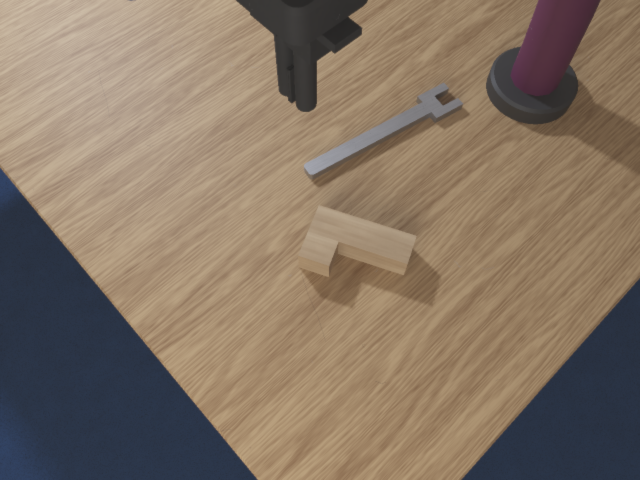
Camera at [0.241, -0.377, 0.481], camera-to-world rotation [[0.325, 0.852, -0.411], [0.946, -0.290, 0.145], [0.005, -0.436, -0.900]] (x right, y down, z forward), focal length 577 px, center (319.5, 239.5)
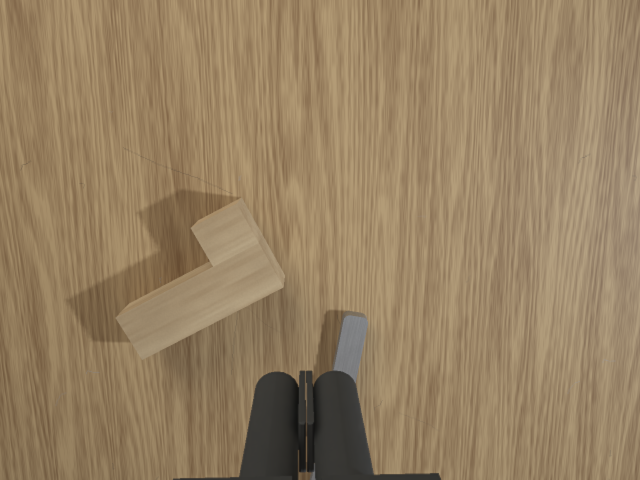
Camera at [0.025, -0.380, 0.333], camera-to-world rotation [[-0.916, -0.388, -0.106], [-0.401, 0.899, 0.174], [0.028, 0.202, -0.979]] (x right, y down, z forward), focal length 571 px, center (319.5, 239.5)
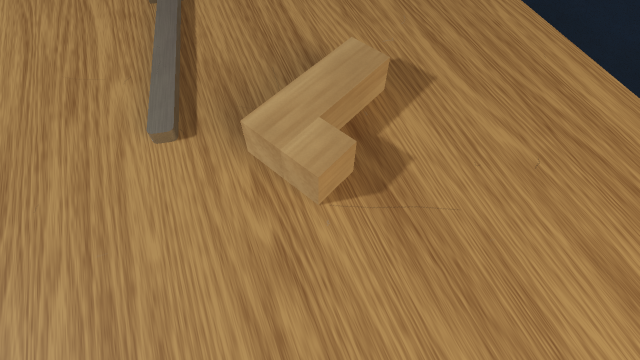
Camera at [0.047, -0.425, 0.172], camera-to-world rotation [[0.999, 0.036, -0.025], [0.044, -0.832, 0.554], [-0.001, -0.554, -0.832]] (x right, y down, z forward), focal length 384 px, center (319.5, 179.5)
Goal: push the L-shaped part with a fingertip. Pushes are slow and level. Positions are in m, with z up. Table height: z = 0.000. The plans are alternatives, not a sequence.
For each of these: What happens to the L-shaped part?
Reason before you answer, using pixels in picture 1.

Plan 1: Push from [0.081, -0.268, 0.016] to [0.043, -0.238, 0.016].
Center of mass: [352, 243]
Path: [376, 279] to [392, 232]
Looking along the push, its line passes 0.031 m right of the center of mass.
Pushing on the right turns it counterclockwise.
Answer: It slides, and turns counterclockwise by about 40° (seen from above).

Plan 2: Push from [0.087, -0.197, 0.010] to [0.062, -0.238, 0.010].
Center of mass: [352, 243]
Path: [453, 264] to [398, 253]
The line of the push goes through the center of mass.
That leaves almost no lever to turn it.
Answer: It slides along with almost no turn.

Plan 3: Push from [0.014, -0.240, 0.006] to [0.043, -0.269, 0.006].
Center of mass: [352, 243]
Path: [376, 212] to [358, 247]
Looking along the push, its line passes 0.006 m left of the center of mass.
Pushing on the left turns it clockwise.
Answer: It slides, and turns clockwise by about 30° (seen from above).

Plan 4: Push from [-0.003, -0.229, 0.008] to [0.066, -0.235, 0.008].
Center of mass: [352, 243]
Path: [381, 192] to [404, 257]
Looking along the push, its line passes 0.042 m left of the center of mass.
Pushing on the left turns it clockwise.
Answer: It slides, and turns clockwise by about 20° (seen from above).

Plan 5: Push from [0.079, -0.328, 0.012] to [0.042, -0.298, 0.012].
Center of mass: [352, 243]
Path: [309, 300] to [327, 253]
Looking along the push, its line passes 0.017 m left of the center of mass.
Pushing on the left turns it clockwise.
Answer: It slides, and turns clockwise by about 20° (seen from above).

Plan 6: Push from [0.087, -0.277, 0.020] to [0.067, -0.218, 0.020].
Center of mass: [352, 243]
Path: [369, 287] to [423, 247]
Looking along the push, its line passes 0.044 m right of the center of mass.
Pushing on the right turns it counterclockwise.
Answer: It slides, and turns counterclockwise by about 25° (seen from above).

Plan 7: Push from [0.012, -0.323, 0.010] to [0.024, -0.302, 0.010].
Center of mass: [352, 243]
Path: [291, 233] to [317, 238]
Looking along the push, its line passes 0.001 m right of the center of mass.
That leaves almost no lever to turn it.
Answer: It slides along with almost no turn.

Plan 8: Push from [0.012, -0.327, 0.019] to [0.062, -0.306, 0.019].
Center of mass: [352, 243]
Path: [287, 230] to [327, 272]
Looking along the push, its line passes 0.038 m right of the center of mass.
Pushing on the right turns it counterclockwise.
Answer: It slides, and turns counterclockwise by about 40° (seen from above).
